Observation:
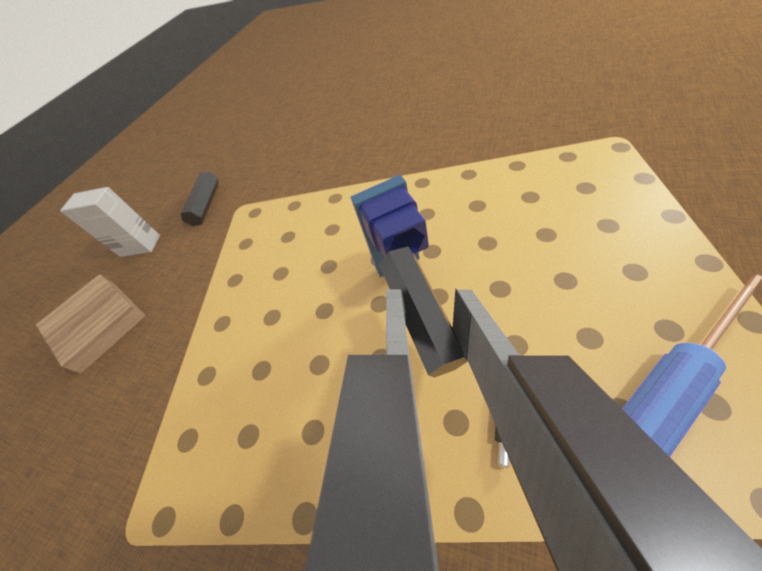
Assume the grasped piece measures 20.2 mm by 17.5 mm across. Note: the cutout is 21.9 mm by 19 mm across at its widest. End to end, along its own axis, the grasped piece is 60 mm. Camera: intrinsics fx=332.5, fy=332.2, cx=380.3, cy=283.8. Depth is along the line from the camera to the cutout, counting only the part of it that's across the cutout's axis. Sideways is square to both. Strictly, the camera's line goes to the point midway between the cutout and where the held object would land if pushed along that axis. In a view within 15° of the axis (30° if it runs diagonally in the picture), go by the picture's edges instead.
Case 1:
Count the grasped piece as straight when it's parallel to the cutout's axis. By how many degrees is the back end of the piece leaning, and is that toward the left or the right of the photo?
5°, toward the left.
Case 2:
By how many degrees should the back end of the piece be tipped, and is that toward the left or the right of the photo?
5°, toward the right.
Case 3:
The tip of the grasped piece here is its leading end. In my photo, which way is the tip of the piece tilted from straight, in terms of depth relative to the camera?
Toward the camera
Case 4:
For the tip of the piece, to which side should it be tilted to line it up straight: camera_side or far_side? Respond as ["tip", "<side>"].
["tip", "far_side"]
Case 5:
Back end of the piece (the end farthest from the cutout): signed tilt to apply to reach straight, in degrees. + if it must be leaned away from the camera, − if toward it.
-7°
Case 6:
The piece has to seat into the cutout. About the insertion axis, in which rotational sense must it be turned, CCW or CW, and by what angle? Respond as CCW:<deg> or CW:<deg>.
CCW:14
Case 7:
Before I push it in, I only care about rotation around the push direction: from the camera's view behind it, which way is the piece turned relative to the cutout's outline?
Clockwise
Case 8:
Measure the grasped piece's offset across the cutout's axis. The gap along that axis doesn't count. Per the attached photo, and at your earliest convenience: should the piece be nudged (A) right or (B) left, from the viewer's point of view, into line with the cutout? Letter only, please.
A
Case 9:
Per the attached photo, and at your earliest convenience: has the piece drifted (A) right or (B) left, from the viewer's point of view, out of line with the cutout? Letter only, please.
B
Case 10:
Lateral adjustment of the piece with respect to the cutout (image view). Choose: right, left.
Right
